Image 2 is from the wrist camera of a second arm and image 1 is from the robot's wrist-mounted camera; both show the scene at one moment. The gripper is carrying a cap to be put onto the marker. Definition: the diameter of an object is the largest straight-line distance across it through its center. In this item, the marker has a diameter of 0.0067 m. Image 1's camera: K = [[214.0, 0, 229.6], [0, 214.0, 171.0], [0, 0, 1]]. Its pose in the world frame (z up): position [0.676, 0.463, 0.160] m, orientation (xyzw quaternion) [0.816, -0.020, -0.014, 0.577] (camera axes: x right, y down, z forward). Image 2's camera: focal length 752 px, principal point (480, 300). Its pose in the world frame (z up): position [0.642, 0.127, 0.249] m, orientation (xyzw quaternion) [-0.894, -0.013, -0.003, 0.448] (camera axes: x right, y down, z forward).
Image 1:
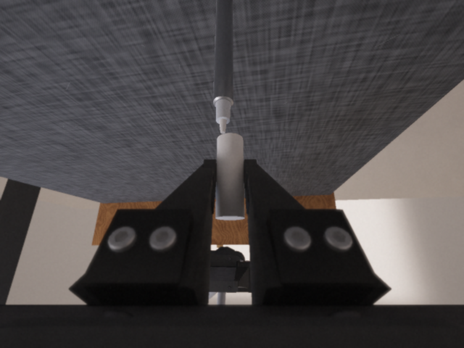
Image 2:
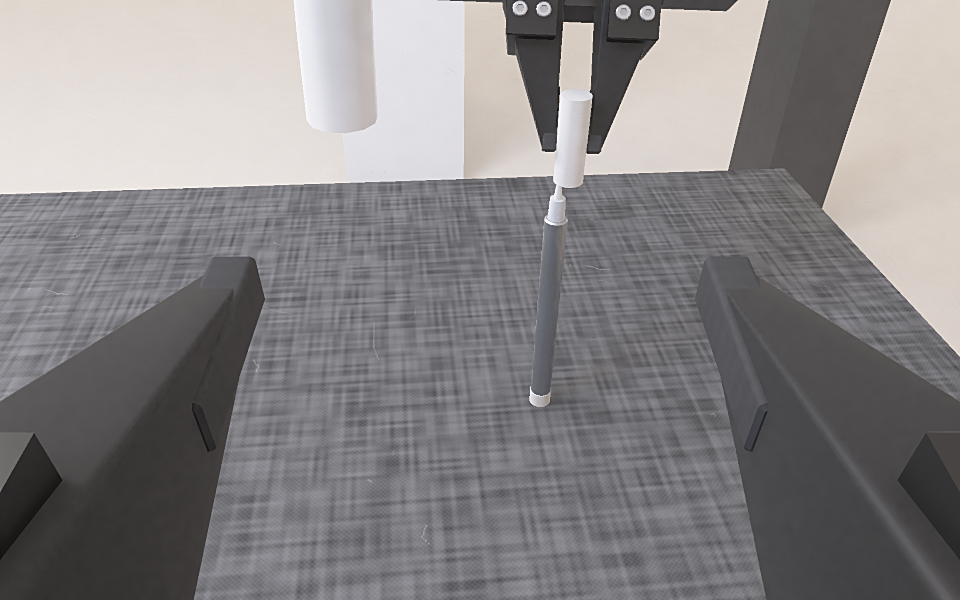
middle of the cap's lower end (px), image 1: (230, 138)
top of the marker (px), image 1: (222, 132)
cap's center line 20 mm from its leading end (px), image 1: (230, 183)
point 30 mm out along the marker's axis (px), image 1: (221, 201)
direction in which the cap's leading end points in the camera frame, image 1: [0.00, -0.94, 0.33]
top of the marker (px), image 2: (559, 184)
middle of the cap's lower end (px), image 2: (568, 181)
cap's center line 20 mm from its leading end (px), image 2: (572, 131)
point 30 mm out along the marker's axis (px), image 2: (566, 109)
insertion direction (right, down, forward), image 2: [-0.02, 0.80, 0.60]
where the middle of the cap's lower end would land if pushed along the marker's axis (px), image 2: (567, 186)
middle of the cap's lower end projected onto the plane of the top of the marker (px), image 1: (230, 134)

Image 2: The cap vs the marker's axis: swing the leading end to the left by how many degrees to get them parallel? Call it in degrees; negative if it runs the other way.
0

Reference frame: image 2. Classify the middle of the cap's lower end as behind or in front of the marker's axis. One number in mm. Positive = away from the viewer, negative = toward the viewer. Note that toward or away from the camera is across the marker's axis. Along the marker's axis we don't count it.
-1
